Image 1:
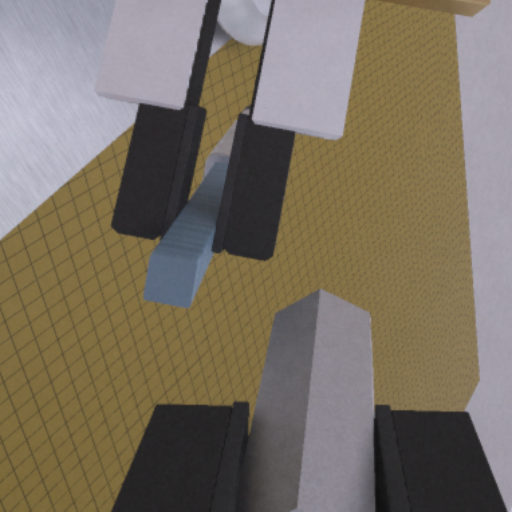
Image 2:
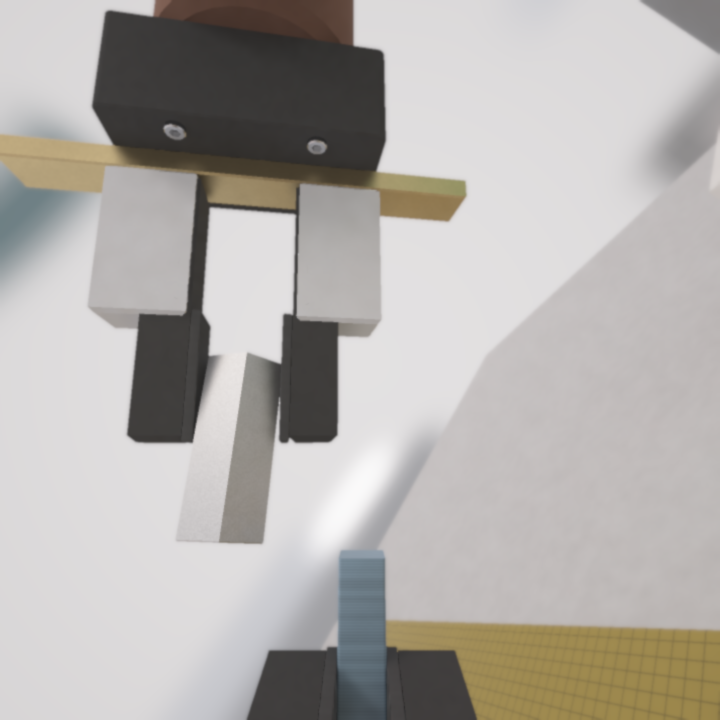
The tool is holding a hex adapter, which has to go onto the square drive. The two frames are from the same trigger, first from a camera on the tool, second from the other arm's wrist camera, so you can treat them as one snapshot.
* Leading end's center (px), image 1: [324, 336]
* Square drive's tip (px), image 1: [170, 280]
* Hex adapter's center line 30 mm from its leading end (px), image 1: [311, 484]
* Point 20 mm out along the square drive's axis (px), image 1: [137, 339]
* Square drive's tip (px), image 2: [361, 554]
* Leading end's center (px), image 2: [221, 542]
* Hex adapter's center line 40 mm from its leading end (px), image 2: [245, 375]
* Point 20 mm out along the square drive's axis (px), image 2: [361, 457]
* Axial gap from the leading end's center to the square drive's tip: 1.6 mm
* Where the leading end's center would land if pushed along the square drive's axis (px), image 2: [220, 550]
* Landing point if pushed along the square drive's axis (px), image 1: [324, 331]

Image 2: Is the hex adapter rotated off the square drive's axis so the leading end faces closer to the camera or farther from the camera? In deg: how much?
Closer, 9°

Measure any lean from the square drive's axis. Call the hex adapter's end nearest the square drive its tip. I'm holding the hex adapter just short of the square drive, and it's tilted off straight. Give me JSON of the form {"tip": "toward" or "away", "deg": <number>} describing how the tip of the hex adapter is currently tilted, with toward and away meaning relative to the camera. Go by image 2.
{"tip": "toward", "deg": 9}

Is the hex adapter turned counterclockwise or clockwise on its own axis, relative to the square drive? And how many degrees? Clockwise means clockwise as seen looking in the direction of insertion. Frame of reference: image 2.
Counterclockwise, 14°

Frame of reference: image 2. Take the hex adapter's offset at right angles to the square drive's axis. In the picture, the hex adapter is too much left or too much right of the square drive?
Too much left

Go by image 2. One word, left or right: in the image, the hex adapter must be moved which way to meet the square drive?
right

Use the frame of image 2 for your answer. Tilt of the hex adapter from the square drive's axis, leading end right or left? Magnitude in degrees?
Left, 3°

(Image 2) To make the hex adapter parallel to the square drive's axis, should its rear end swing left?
Yes

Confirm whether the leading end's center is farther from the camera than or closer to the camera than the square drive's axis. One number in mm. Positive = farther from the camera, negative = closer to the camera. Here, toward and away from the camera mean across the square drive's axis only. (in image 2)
8.9

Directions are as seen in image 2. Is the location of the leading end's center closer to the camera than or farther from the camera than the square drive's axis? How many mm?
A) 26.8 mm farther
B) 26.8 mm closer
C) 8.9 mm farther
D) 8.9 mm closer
C
